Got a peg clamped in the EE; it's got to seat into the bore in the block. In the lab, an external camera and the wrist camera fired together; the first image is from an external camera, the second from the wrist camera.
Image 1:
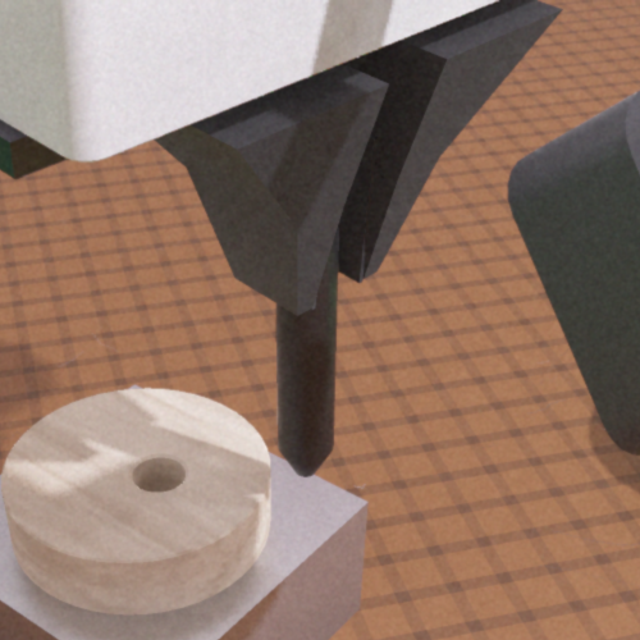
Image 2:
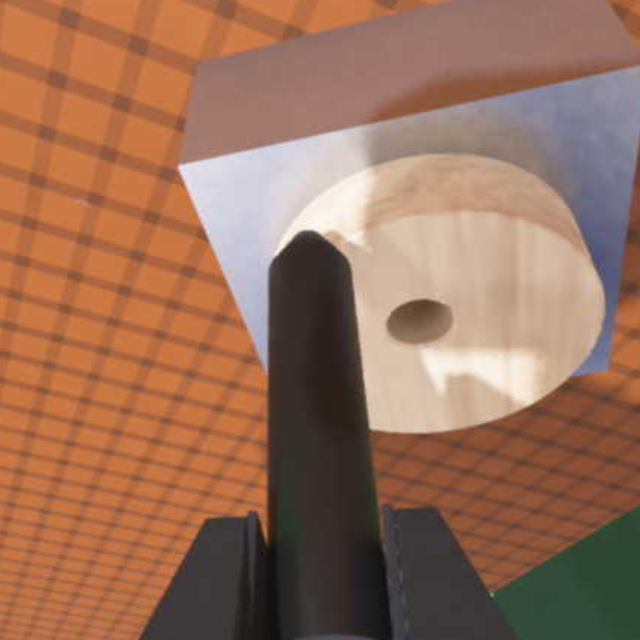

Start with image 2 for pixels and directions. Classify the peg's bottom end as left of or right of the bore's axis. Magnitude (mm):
left, 16 mm

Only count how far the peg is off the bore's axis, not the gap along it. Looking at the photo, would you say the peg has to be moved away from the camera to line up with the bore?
Yes

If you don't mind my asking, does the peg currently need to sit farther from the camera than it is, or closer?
farther

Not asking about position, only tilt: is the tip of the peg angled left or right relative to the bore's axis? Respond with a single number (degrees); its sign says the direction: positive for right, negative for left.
-1
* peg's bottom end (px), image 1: [305, 470]
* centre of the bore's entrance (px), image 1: [158, 472]
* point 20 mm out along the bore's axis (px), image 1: [153, 399]
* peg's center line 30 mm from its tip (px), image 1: [306, 353]
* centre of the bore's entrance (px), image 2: [420, 325]
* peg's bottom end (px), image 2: [307, 241]
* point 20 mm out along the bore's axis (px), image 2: [435, 417]
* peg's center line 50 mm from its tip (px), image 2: [326, 576]
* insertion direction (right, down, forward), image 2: [0.02, -0.74, 0.67]
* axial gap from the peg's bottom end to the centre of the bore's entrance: 7 mm
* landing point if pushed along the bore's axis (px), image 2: [307, 210]
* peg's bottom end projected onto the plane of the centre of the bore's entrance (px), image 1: [304, 495]

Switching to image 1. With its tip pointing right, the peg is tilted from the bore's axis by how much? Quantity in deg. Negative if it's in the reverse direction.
1
